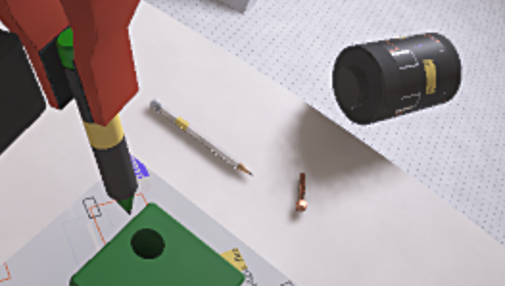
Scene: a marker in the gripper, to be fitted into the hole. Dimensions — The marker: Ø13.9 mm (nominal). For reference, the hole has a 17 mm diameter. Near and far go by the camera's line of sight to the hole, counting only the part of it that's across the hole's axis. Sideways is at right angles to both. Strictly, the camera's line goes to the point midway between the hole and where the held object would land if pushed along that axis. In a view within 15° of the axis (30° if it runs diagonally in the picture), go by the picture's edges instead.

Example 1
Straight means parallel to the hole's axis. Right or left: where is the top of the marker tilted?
left
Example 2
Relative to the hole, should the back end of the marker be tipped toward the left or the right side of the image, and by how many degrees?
Toward the right side, 21.7 degrees
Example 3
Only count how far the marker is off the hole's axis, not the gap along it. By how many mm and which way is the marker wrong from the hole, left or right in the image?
13 mm left
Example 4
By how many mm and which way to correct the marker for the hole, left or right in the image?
13 mm right
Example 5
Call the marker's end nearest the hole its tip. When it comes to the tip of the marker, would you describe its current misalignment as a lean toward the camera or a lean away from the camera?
Toward
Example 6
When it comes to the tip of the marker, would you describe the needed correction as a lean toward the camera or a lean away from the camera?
Away
